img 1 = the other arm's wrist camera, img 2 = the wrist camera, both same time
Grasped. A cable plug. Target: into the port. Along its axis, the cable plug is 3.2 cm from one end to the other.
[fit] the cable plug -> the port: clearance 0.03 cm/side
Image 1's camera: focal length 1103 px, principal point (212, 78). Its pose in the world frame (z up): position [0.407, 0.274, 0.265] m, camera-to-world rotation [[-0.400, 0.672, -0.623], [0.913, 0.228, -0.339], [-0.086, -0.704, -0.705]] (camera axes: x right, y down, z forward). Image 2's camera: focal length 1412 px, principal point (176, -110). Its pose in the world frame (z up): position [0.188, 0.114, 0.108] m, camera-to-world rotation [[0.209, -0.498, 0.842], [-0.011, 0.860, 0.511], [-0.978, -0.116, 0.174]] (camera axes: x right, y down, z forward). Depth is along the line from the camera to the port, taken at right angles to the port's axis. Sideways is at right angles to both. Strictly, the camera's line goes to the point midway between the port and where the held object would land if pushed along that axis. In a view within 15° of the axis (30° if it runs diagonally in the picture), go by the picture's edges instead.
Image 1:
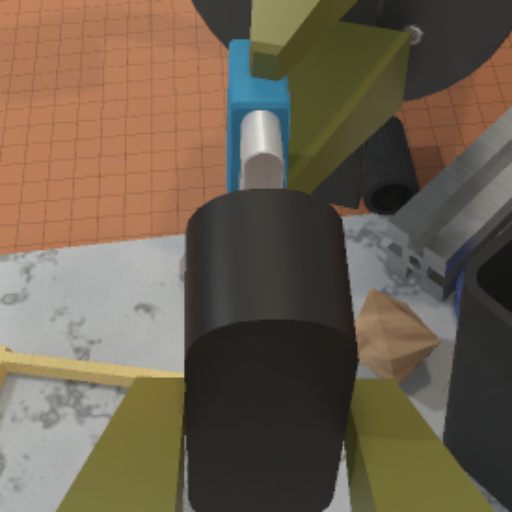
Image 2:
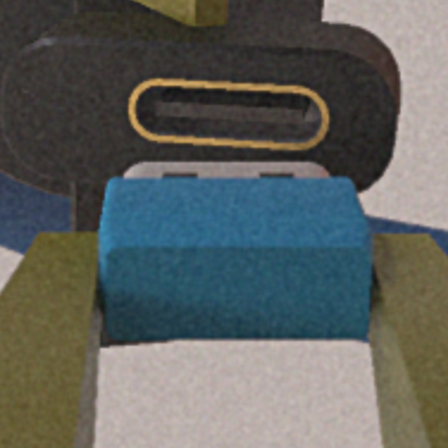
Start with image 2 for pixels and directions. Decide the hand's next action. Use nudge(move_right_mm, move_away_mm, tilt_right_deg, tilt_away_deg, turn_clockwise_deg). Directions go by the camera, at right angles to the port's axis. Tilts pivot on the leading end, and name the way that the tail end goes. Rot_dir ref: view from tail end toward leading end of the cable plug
nudge(-4.3, -0.6, -9, 5, 0)
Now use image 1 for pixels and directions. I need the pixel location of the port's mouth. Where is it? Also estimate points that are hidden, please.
(251, 326)
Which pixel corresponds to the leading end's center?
(261, 212)
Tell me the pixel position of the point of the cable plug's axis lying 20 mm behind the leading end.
(255, 135)
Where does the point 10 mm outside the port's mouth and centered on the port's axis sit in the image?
(249, 267)
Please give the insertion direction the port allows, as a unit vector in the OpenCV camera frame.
[0.01, 0.71, -0.70]
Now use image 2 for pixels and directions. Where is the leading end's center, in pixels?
(226, 187)
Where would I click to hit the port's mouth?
(227, 114)
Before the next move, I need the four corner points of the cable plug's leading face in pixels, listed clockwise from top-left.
(122, 161), (331, 161), (331, 214), (122, 214)
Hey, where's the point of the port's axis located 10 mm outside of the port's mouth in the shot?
(214, 134)
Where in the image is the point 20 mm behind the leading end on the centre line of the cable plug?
(233, 249)
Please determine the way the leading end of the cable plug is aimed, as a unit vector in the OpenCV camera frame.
[0.00, -0.10, 1.00]
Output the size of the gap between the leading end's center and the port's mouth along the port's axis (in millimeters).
22.9
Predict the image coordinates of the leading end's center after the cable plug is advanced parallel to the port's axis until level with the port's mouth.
(254, 134)
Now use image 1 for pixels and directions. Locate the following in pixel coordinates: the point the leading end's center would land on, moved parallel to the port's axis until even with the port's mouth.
(268, 339)
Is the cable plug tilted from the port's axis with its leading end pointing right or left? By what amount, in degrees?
0.8 degrees right
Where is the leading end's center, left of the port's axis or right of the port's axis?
right
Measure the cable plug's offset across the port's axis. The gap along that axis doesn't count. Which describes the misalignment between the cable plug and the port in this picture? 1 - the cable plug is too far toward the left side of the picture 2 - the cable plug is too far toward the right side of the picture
2
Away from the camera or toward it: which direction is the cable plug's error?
Away from the camera.
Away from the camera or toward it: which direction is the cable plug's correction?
Toward the camera.
